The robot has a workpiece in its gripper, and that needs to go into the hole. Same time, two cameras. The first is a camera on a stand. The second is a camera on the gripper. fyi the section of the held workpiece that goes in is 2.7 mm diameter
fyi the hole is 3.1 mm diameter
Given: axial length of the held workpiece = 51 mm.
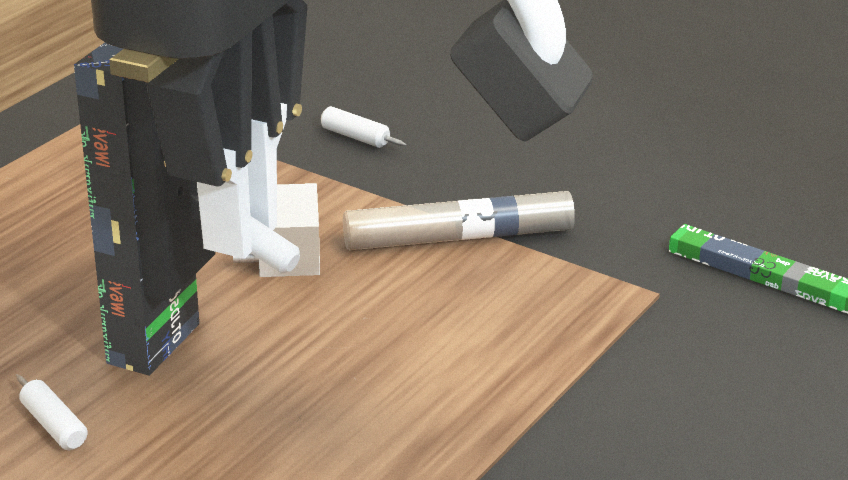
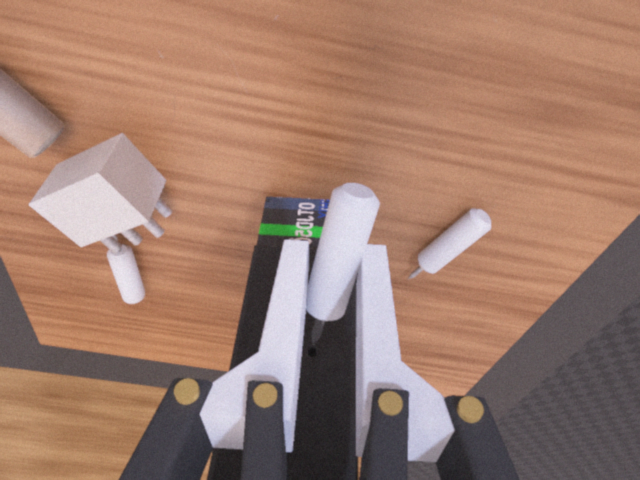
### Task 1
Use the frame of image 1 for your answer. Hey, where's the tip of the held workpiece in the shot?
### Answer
x=189, y=193

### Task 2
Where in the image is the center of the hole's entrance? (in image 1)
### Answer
x=180, y=191

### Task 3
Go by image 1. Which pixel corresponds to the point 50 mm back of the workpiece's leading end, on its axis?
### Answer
x=291, y=261

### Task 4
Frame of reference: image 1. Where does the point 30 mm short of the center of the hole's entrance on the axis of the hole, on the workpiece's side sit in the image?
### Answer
x=250, y=208

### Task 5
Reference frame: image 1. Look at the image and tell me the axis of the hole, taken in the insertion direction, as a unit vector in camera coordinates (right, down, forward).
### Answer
[-0.92, -0.22, 0.33]

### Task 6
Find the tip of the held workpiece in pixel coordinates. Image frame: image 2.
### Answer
x=313, y=344

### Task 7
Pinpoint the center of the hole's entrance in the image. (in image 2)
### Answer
x=312, y=351

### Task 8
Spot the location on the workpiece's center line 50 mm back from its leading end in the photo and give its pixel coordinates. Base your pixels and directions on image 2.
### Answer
x=357, y=193

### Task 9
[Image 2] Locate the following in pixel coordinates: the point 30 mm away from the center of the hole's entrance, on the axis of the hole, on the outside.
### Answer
x=313, y=290

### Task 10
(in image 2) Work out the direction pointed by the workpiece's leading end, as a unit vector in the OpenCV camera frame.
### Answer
[-0.21, 0.82, 0.52]

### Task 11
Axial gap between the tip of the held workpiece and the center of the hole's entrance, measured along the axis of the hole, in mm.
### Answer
4.1 mm

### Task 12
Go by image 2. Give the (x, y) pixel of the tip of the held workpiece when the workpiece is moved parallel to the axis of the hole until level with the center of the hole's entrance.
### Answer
x=313, y=351

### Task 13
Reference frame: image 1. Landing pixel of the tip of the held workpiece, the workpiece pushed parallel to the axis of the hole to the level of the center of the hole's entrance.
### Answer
x=180, y=191

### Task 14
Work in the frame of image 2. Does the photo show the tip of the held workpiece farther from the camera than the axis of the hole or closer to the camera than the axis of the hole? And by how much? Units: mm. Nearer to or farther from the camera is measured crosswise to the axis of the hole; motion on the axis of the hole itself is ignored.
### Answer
Farther, 0.1 mm

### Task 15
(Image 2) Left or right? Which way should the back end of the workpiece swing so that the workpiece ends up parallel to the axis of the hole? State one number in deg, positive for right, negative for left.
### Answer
-11

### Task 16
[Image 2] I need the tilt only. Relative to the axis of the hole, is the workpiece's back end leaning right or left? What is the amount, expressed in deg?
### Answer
Right, 11°

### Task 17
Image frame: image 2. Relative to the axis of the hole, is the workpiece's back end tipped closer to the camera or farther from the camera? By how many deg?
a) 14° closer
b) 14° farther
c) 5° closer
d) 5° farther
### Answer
b
